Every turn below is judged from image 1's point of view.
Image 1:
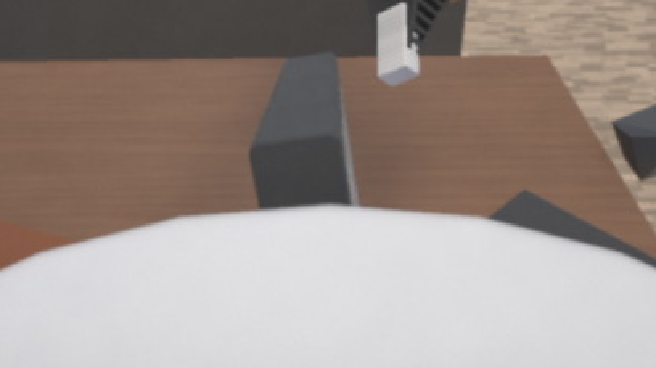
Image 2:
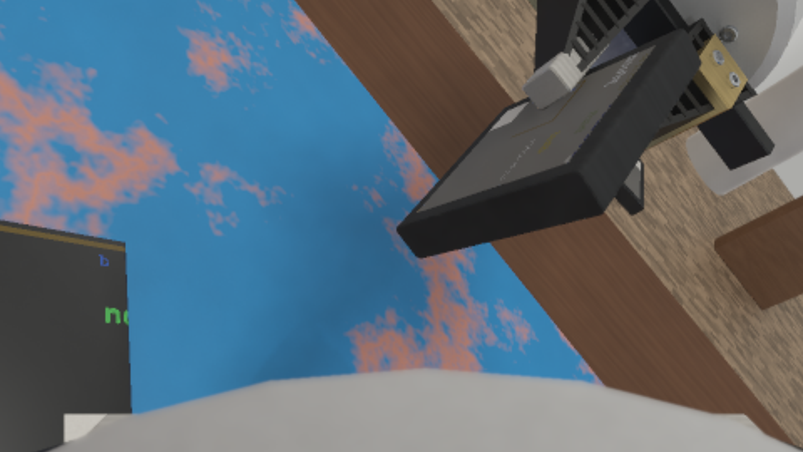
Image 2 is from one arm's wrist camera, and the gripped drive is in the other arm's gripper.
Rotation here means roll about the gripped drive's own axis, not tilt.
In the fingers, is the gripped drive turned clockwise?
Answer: no
